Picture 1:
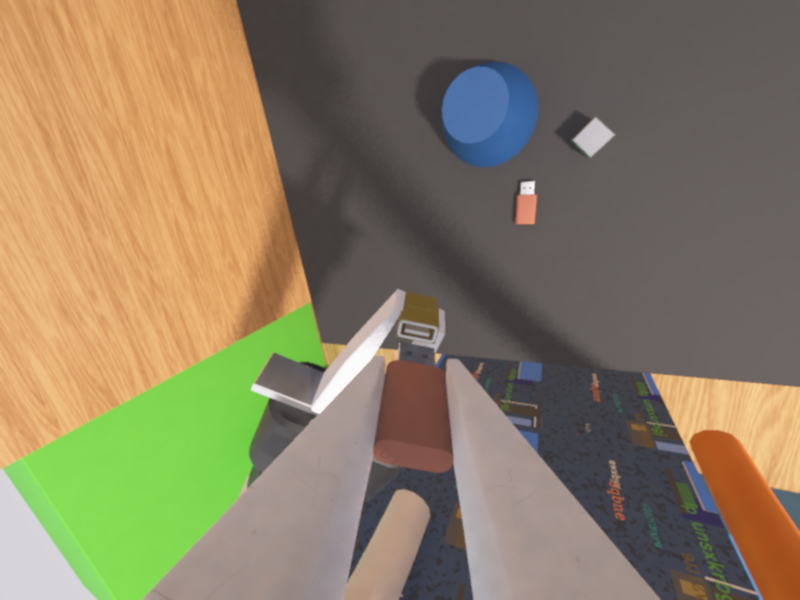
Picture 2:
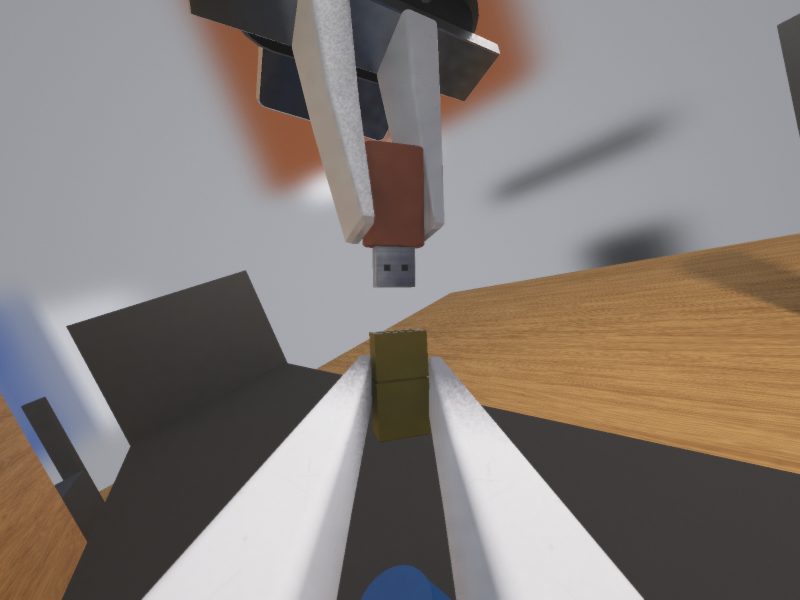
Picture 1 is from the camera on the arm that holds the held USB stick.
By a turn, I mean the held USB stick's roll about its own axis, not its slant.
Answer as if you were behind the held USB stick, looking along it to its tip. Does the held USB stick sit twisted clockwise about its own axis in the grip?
yes
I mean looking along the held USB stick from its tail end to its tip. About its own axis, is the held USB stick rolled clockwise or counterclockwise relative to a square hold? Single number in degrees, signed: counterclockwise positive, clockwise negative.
-10
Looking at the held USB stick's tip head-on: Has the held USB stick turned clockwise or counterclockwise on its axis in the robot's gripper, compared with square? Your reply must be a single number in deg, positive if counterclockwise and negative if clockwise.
10
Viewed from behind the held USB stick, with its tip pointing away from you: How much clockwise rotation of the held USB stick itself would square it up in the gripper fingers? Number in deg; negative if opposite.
-10
